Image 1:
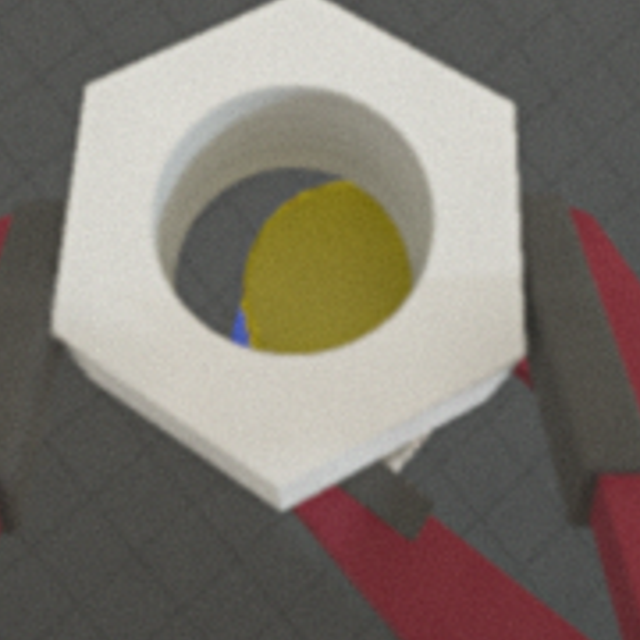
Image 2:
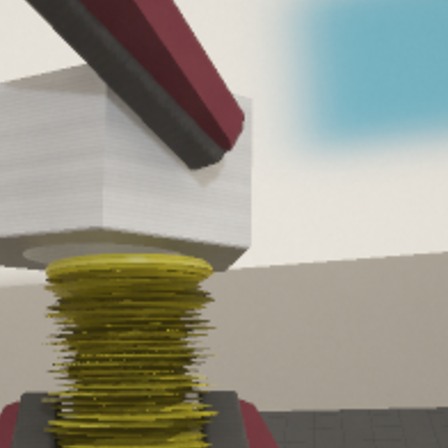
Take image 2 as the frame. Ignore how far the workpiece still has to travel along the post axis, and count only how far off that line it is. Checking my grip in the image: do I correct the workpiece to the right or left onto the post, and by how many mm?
Right, 3.2 mm

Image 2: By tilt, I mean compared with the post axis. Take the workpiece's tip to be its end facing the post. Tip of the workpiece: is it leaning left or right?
Left.

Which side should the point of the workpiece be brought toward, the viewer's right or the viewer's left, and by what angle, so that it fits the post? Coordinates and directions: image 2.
The viewer's right, 2°

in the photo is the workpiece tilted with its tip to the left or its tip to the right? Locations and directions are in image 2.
left

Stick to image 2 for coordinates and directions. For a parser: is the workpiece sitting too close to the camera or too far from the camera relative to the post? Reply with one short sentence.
It is too far from the camera.
